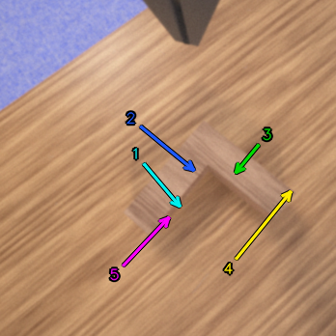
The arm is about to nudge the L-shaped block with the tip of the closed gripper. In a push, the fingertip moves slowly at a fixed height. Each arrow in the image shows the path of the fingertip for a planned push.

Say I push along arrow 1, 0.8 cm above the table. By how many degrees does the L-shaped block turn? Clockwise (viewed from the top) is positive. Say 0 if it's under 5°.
-33
